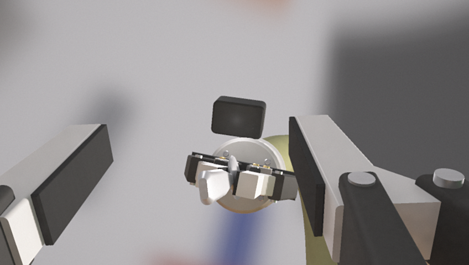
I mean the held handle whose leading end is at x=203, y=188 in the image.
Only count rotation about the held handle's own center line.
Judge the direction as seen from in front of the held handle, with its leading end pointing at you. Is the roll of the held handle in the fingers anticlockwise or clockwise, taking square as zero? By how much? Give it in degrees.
19 degrees anticlockwise
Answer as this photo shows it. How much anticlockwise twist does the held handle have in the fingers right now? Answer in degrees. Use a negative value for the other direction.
19
